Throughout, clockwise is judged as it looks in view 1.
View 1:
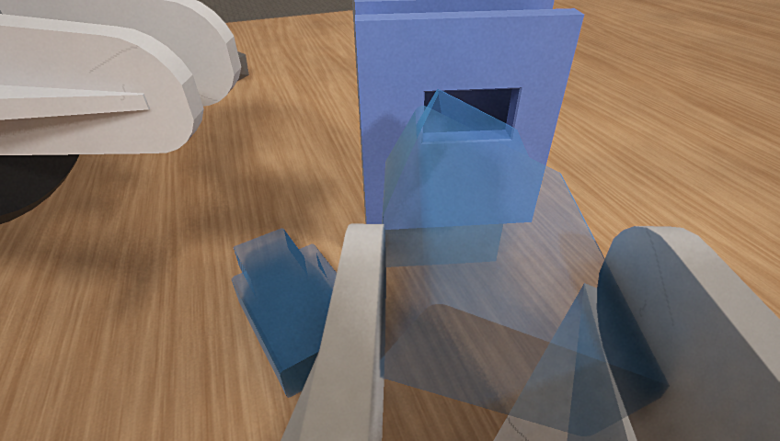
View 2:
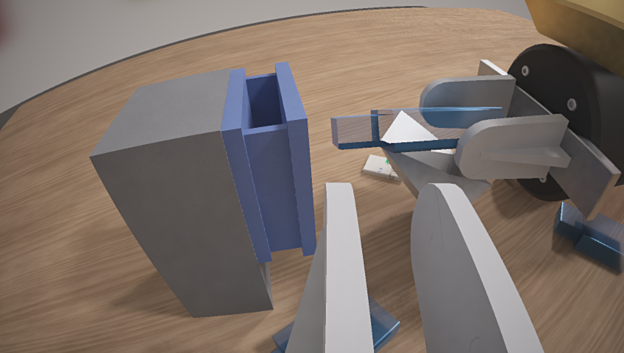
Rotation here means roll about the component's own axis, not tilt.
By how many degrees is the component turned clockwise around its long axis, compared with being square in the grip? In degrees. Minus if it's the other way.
27

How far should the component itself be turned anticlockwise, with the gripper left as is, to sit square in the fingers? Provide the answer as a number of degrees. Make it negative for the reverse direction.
27
